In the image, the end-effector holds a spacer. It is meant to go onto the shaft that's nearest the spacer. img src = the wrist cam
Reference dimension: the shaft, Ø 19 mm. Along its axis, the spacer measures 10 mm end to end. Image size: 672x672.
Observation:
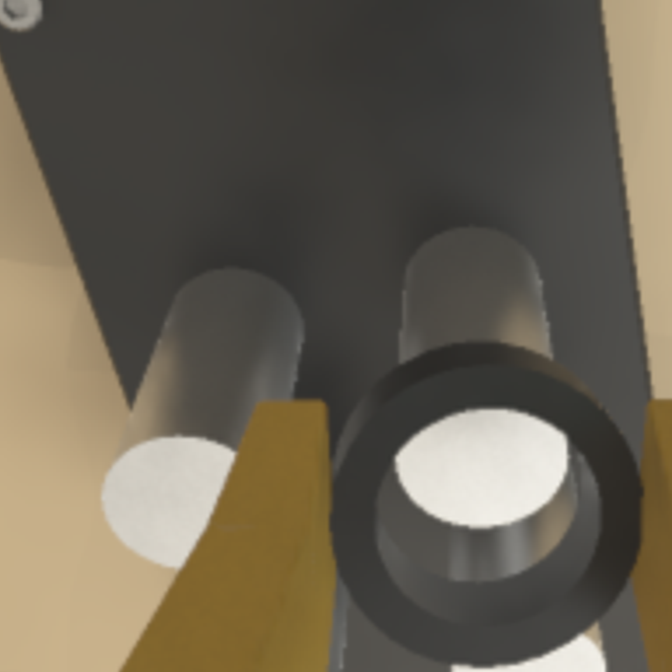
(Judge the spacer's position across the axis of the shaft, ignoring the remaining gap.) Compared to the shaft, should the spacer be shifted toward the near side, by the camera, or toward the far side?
Toward the far side, 7 mm.

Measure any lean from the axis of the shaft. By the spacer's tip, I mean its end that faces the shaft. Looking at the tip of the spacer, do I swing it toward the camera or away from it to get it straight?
Toward

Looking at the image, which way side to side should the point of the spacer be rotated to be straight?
Right
